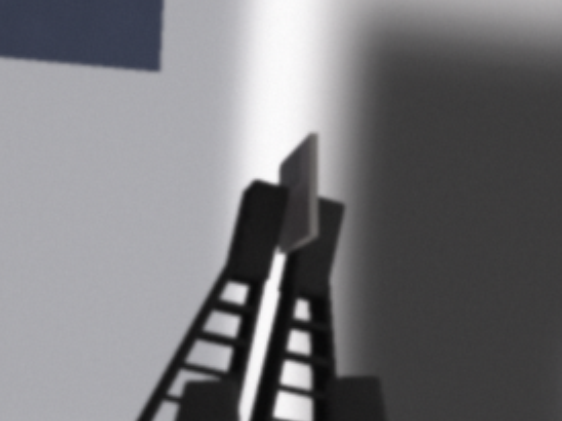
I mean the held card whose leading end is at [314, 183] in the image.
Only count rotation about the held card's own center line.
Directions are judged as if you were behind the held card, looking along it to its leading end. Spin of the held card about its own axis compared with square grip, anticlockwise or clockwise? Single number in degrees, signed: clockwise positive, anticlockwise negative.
12

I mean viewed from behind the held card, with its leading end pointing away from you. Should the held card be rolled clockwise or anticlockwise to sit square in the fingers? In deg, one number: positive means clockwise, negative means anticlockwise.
-12

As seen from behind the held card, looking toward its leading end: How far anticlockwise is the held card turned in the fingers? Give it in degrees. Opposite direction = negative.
-12

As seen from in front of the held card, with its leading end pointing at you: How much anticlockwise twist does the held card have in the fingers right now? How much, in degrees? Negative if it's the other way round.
12
